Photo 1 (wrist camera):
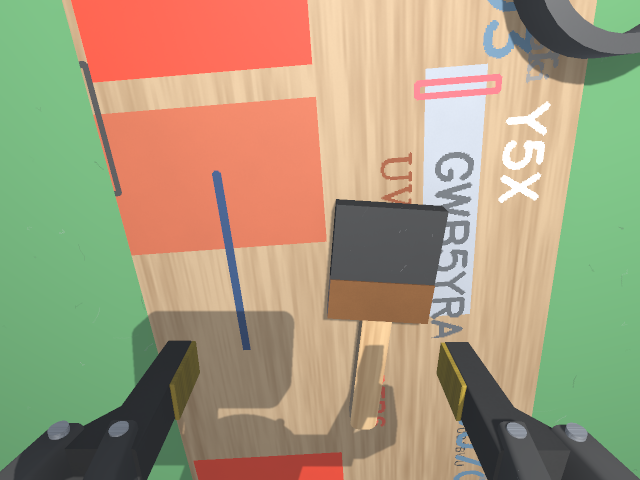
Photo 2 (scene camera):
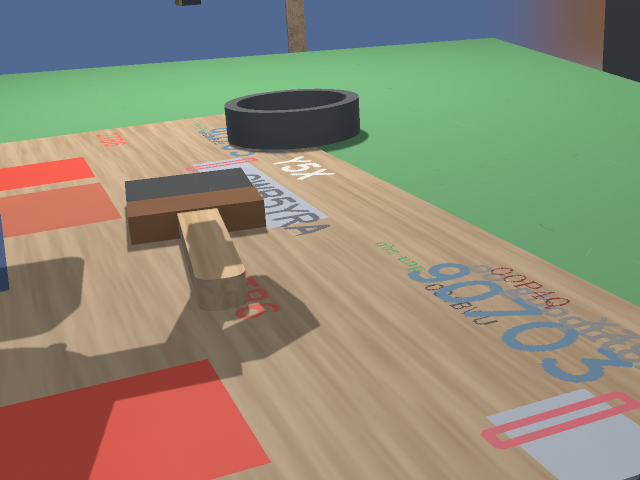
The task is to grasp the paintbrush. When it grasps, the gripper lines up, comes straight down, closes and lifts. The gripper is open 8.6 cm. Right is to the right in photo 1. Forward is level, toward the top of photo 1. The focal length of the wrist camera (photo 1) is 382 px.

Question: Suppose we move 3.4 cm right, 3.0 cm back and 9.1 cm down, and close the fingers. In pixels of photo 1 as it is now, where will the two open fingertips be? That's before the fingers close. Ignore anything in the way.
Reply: [304, 301] and [446, 302]

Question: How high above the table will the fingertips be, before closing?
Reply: 0.8 cm

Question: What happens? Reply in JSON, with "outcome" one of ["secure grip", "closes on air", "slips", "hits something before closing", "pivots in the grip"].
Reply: {"outcome": "secure grip"}

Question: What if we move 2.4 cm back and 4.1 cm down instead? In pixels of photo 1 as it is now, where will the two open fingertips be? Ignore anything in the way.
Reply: [229, 343] and [408, 344]

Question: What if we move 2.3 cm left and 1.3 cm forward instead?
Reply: [128, 326] and [376, 327]

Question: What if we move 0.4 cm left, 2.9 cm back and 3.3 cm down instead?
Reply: [216, 361] and [401, 362]

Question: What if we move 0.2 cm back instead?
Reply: [198, 360] and [437, 361]
